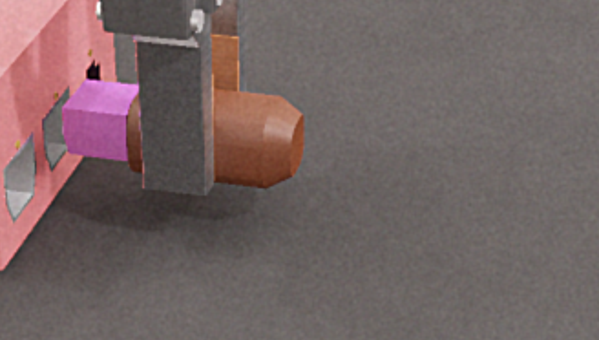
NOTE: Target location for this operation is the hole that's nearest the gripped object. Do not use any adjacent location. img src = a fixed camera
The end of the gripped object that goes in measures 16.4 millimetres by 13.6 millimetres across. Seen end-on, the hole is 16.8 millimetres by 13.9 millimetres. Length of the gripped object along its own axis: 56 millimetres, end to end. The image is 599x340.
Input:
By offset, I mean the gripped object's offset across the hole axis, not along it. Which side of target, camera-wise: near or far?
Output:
Near.
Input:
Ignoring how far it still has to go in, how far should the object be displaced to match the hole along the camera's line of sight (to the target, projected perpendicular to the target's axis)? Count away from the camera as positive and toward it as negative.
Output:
+2 mm
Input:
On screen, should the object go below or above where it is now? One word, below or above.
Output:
below
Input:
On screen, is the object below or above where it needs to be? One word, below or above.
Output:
above
